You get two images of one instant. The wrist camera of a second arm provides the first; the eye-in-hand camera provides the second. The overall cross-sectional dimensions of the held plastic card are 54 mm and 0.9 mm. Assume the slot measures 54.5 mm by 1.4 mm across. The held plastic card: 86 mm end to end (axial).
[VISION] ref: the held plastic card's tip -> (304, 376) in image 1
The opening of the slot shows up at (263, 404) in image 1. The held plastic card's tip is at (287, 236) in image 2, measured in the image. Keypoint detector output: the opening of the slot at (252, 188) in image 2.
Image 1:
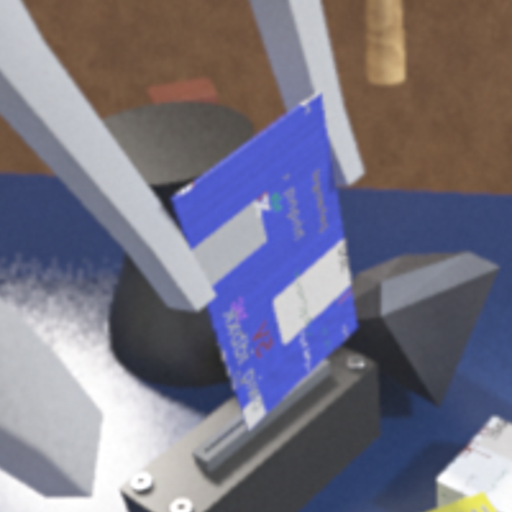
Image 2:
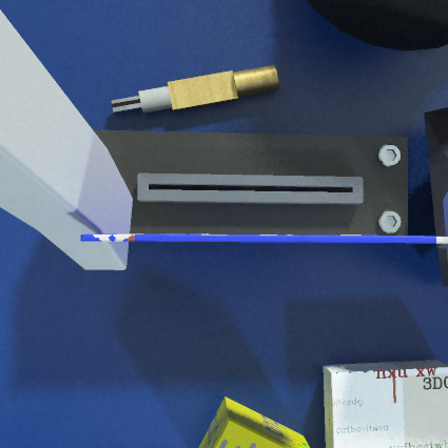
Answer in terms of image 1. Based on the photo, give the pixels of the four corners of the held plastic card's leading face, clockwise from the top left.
(250, 427), (352, 329), (354, 330), (252, 428)
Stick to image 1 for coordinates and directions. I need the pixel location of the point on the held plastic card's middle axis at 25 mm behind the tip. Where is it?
(291, 320)
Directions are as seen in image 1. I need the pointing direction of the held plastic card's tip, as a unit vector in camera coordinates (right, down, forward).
[0.08, 0.62, 0.78]
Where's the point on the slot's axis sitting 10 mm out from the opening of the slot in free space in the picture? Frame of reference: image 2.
(254, 184)
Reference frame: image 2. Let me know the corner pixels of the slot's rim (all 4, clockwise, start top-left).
(152, 184), (349, 187), (349, 192), (151, 189)
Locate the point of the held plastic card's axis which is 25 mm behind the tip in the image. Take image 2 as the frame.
(287, 236)
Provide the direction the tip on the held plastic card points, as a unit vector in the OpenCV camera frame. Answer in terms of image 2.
[0.01, 0.03, 1.00]
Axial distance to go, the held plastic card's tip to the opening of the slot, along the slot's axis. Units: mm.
13.4 mm
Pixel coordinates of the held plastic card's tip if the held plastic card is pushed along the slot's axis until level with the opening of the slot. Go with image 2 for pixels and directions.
(281, 237)
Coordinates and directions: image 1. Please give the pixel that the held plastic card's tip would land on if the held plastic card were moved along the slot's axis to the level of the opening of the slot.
(308, 406)
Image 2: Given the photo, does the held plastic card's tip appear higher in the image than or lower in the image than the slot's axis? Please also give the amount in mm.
13.2 mm lower
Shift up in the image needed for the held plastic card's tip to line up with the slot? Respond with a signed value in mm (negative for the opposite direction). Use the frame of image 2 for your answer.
13.2
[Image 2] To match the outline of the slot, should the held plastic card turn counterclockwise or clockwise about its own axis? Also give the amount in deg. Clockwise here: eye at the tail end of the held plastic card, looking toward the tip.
0°
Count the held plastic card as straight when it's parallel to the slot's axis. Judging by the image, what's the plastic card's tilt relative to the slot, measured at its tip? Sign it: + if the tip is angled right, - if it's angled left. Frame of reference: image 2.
7°
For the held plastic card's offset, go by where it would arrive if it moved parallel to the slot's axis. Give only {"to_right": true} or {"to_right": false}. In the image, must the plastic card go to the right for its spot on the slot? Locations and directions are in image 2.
{"to_right": false}
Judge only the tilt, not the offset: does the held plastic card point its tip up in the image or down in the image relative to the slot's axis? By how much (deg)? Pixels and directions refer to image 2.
2° up
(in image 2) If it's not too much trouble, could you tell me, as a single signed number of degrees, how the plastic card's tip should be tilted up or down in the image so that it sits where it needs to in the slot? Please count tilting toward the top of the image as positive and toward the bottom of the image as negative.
-2°
